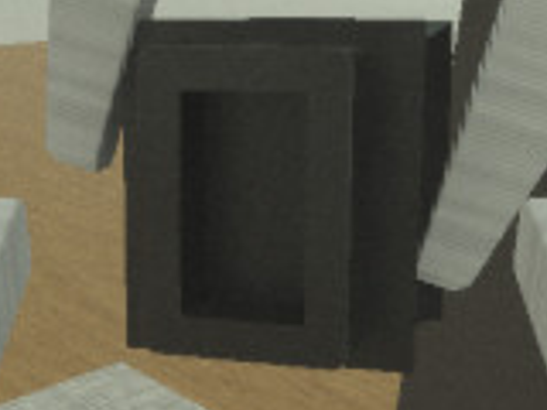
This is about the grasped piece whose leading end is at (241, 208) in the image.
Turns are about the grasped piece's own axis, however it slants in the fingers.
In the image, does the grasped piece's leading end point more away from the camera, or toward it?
Toward
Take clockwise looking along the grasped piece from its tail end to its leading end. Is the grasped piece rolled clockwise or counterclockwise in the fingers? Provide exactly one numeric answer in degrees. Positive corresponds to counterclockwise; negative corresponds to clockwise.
-16.6
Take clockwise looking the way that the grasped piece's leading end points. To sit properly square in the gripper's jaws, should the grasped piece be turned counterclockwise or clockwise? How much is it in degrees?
Counterclockwise, 16.6°
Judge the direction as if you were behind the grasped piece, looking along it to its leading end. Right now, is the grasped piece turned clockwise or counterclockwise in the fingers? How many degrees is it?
Clockwise, 16.6°
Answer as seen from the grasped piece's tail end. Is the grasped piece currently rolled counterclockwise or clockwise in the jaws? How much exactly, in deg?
Clockwise, 16.6°
